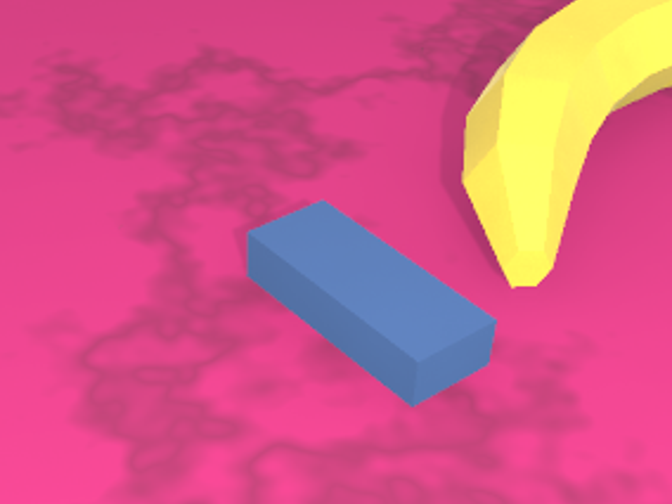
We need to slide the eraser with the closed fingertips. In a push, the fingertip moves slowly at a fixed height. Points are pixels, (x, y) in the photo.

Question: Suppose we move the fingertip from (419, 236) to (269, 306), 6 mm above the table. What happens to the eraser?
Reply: It slides, and turns counterclockwise by about 60° (seen from above).
